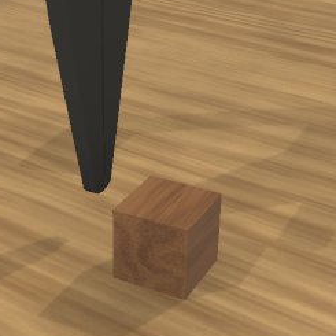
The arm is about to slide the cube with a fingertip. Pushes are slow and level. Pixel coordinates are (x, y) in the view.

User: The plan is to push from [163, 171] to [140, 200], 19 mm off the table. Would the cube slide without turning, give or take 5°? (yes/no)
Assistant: no
